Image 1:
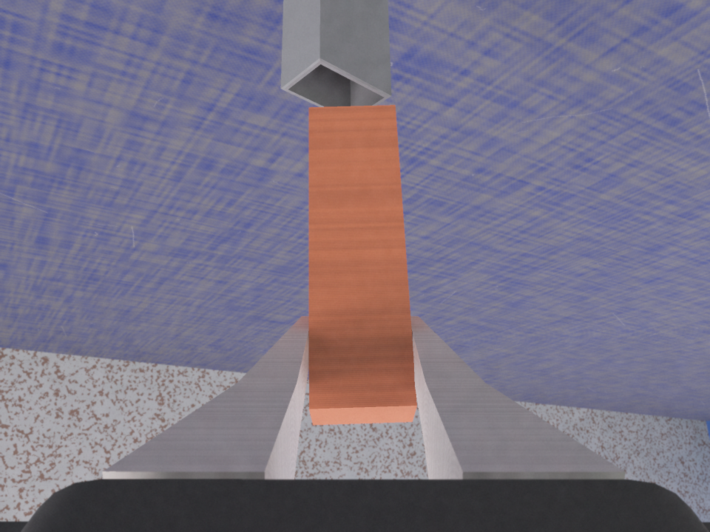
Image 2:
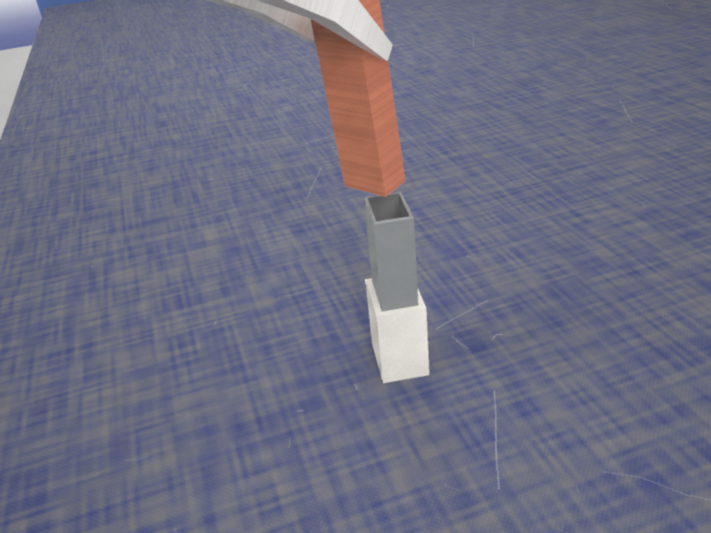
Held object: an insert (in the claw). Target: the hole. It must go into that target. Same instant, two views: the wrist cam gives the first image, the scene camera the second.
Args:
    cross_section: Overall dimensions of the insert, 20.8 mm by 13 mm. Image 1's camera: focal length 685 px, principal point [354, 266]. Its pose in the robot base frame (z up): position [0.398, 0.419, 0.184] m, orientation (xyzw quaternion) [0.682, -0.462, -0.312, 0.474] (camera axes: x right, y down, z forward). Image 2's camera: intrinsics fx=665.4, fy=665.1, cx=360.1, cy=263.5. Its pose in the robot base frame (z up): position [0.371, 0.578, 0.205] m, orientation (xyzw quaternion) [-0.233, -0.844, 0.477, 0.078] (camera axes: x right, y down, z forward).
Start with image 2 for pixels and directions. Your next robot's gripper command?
Tilt the insert's tail end 4° right and 4° to the far side, pivoting on its leading end. Twist it 41° clockwise, as seen from its tail end. Shift the insert 4 mm right and 1 mm to the near side. Then slide it straight in.
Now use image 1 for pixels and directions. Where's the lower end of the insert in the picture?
[352, 123]
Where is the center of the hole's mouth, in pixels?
[336, 93]
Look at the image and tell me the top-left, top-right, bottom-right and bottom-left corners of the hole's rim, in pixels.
[287, 89], [320, 64], [384, 97], [350, 119]
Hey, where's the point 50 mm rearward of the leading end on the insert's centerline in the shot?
[359, 309]
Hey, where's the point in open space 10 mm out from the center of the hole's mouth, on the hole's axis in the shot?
[336, 127]
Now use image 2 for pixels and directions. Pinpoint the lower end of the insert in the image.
[374, 183]
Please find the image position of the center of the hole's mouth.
[387, 206]
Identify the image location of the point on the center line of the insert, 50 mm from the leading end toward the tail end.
[353, 60]
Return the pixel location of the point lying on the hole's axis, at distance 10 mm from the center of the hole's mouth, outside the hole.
[386, 184]
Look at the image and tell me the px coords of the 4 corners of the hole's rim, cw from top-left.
[367, 198], [398, 193], [409, 216], [376, 221]
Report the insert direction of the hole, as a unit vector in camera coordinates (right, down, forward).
[0.09, 0.84, 0.53]
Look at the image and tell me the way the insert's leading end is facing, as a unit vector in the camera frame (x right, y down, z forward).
[0.16, 0.80, 0.58]
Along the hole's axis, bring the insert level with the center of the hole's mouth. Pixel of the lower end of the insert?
[376, 206]
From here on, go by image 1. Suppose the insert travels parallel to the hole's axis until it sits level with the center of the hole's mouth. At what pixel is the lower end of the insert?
[351, 88]
